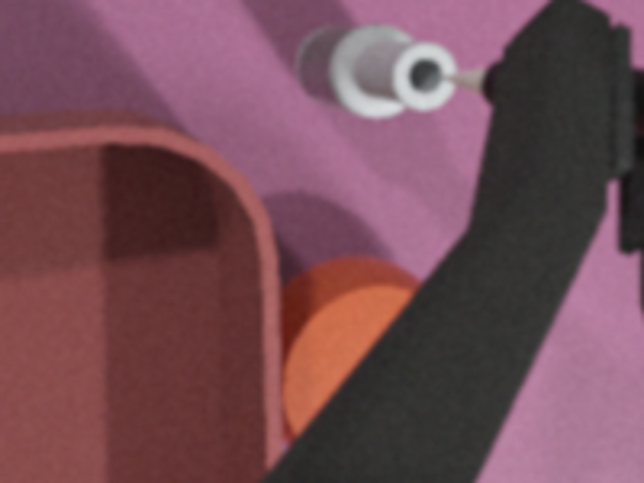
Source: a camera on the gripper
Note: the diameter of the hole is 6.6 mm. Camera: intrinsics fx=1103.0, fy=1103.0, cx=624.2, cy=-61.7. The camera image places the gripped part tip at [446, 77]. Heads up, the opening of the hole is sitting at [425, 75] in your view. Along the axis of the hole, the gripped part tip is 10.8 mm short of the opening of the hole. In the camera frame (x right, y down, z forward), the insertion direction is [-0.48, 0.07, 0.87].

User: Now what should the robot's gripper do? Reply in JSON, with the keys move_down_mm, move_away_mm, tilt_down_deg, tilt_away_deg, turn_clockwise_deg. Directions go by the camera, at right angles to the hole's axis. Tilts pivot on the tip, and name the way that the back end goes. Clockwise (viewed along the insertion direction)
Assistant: {"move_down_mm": 0.0, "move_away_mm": 0.0, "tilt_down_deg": 0, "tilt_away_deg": 0, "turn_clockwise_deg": 0}
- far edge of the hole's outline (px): [443, 77]
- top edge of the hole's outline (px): [428, 57]
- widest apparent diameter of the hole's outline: 38 px
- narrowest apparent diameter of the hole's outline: 35 px
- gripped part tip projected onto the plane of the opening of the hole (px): [425, 75]
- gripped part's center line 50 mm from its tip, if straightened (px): [576, 92]
